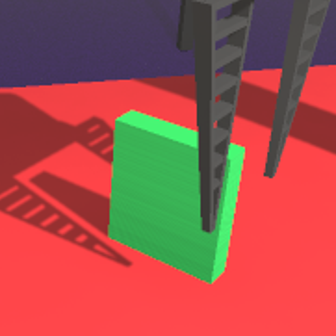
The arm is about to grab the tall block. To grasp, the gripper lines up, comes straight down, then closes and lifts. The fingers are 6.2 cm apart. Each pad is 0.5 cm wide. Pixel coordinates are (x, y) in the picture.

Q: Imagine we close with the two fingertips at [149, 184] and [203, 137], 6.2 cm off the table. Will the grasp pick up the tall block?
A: Yes.
